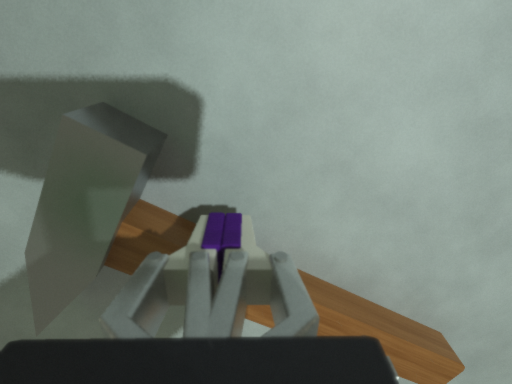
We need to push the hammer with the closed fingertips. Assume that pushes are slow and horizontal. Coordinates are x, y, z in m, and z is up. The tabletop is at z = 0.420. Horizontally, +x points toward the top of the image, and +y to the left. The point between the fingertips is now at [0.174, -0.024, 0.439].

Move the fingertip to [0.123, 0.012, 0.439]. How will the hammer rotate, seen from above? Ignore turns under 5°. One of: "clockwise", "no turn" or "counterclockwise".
clockwise
